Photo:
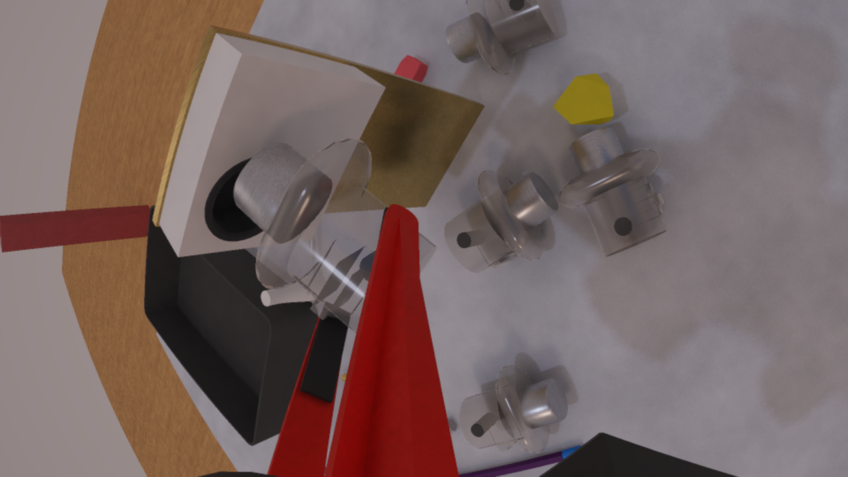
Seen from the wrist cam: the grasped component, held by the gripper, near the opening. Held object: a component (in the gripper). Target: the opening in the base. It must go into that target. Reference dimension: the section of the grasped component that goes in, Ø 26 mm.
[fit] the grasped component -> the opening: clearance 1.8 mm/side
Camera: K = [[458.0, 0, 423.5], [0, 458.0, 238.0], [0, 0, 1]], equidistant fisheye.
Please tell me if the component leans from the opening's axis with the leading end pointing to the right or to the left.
left
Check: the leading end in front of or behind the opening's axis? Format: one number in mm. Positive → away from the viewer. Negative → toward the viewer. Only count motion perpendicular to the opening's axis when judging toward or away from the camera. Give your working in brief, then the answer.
Leading end at (262, 174), opening at (251, 201)
Gap along the axis ≈ 6.4 mm
Pushed straight in, it lands at (253, 164)
Its miss has a component of 26.7 px toward the viewer
Scale that way ≈ 1.97 px/mm
Offset = 26.7 / 1.97 = 13.6 mm
So: -13.6
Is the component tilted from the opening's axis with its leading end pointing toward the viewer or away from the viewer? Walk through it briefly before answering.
If it were straight, the component would be seen about 47° from end-on
It's seen about 63° from end-on
Its back end leans 63 - 47 = 16° away from the viewer, so its leading end points toward the viewer
So: toward
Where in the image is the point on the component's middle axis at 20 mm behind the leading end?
(304, 211)
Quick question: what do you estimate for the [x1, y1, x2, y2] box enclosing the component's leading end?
[233, 142, 289, 204]
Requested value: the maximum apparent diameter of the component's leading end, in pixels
76
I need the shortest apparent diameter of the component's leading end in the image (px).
34
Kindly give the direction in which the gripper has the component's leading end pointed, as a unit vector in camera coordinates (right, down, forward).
[-0.77, -0.63, 0.12]
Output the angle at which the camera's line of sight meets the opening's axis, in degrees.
48
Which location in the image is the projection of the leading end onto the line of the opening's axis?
(259, 212)
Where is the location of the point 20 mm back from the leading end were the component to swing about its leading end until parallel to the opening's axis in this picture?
(294, 210)
